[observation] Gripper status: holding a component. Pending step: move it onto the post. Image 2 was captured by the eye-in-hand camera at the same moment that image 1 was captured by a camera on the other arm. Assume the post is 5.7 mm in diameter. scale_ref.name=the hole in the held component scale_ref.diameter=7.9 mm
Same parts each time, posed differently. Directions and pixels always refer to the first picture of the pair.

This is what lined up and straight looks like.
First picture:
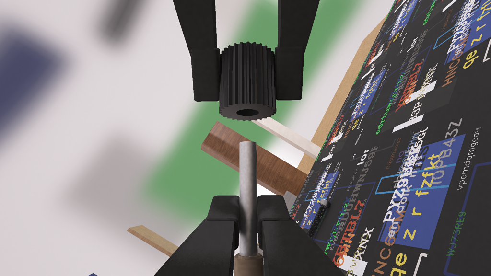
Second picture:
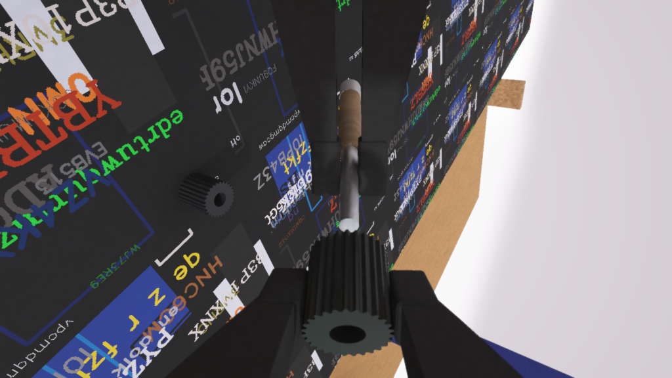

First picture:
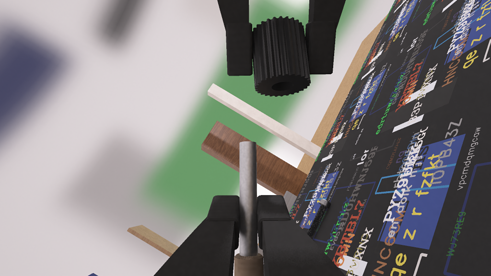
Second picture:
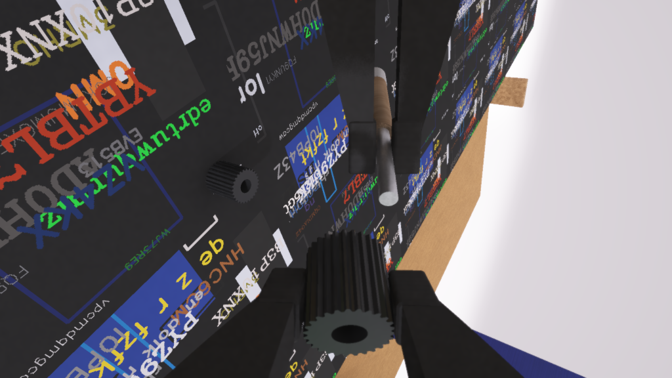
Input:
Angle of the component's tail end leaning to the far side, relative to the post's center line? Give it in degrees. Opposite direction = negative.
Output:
0
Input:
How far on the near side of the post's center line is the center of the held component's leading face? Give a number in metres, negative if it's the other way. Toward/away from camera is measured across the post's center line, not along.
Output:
-0.0017
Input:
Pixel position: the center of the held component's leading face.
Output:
(282, 86)
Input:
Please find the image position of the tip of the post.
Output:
(247, 143)
